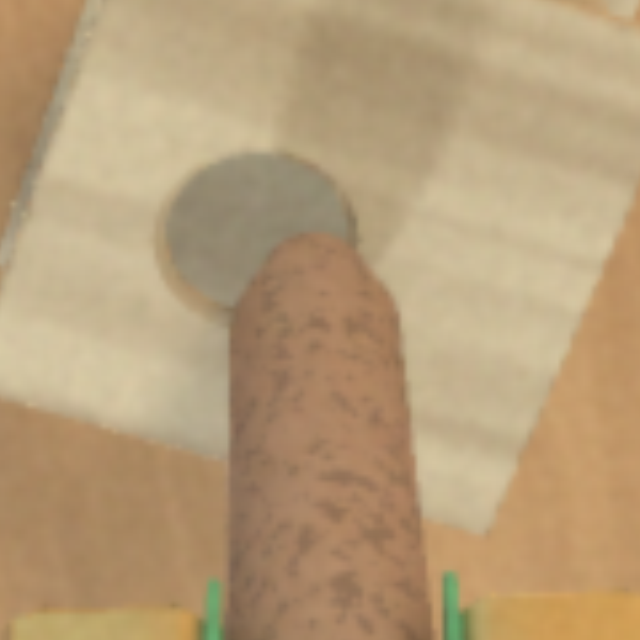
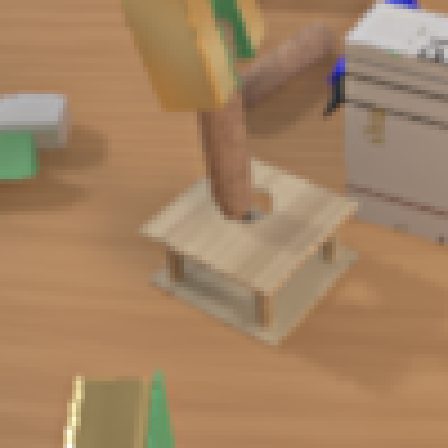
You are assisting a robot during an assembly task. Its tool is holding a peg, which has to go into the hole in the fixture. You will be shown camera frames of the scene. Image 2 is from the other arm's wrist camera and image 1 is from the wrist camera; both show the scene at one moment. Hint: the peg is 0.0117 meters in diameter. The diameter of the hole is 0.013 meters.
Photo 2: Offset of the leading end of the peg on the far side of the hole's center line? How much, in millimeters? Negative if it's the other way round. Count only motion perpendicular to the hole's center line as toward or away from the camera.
-3

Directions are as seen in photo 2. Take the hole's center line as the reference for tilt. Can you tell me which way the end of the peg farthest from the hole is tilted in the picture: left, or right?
Left

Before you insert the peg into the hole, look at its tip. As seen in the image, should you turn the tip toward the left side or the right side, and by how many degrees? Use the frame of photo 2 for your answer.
The left side, 3 degrees

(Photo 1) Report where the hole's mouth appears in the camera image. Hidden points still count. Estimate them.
(256, 240)

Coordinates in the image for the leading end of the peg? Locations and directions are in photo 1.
(313, 276)

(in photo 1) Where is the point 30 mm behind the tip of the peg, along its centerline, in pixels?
(325, 541)

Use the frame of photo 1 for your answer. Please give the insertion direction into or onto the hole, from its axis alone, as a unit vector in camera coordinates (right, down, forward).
[-0.05, -0.30, 0.95]

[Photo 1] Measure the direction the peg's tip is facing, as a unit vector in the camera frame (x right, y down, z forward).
[-0.07, -0.34, 0.94]

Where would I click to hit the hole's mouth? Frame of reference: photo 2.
(249, 203)

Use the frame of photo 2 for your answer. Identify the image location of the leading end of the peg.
(235, 210)

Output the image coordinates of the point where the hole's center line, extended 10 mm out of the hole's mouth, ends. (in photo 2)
(247, 174)

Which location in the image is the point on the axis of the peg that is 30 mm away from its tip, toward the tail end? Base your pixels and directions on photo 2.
(220, 118)

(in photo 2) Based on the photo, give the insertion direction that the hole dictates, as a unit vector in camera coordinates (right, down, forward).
[0.01, 0.85, 0.53]

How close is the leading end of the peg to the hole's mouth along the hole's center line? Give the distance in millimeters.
0 mm

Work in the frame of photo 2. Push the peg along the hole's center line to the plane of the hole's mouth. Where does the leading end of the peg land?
(235, 211)

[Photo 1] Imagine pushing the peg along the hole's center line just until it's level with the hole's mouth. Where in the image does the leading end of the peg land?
(313, 274)
